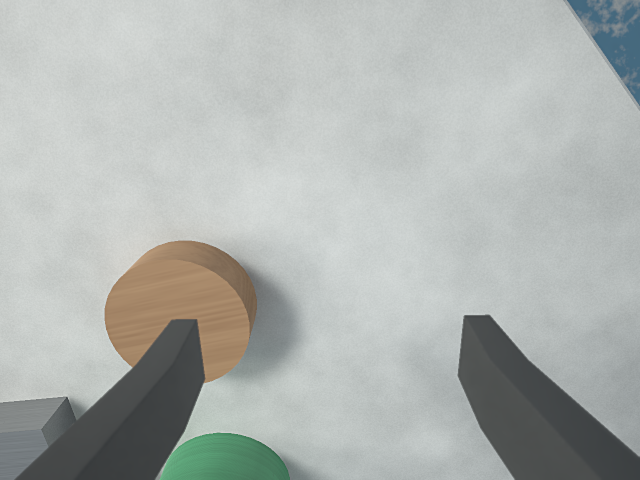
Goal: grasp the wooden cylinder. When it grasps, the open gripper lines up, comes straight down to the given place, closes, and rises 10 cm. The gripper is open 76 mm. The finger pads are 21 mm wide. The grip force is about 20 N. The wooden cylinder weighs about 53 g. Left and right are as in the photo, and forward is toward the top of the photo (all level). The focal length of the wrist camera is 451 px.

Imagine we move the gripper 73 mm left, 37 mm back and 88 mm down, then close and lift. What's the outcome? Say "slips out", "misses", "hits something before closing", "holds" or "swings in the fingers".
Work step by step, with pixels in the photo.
Open fingertips: (109, 310) and (258, 308)
Their height above the table: 8 mm
Way in: clear.
The fingers overlap it by 16 mm from their tips.
Width at the pads: 68 mm
Once gripped, the pads press on it head-on.
Weight: about 53 g
Center of mass: (184, 313), 0 mm horizontally from the middle of where it's gripped
The pads can hold that.
Answer: holds
